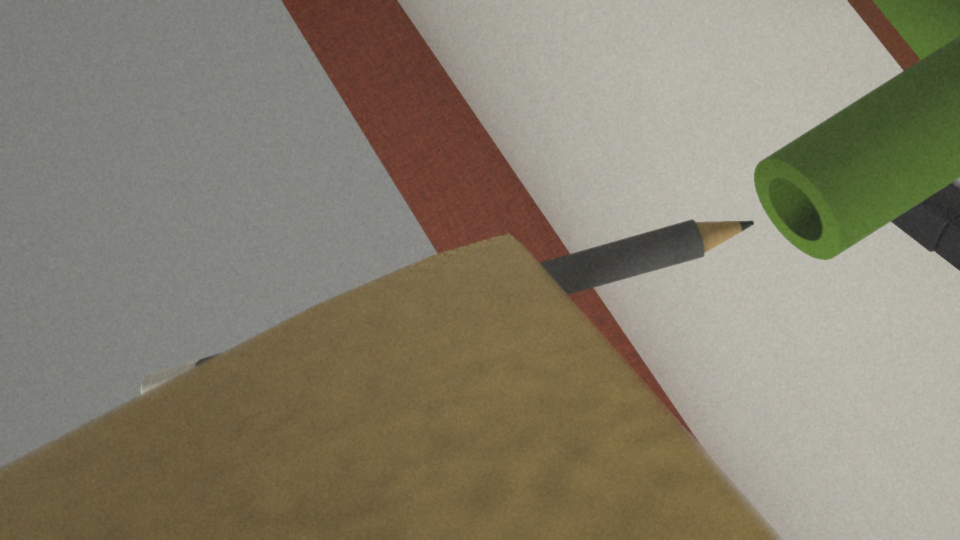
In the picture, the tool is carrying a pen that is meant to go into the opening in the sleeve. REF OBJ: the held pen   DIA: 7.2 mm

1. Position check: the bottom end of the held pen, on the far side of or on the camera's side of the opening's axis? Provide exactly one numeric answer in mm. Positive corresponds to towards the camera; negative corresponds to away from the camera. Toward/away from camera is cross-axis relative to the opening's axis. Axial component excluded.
-9.3
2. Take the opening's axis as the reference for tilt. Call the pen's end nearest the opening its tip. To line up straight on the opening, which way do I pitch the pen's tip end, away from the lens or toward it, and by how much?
Away from the lens, 3°
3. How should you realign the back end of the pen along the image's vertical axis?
Tilt it down
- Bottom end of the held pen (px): (753, 222)
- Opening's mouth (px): (794, 209)
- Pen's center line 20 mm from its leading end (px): (644, 253)
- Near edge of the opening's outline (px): (810, 200)
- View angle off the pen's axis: 72°
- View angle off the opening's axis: 65°
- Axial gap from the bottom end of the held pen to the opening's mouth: 3.0 mm
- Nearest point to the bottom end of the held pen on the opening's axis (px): (779, 219)
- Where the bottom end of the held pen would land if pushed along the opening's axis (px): (767, 213)
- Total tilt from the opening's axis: 17°
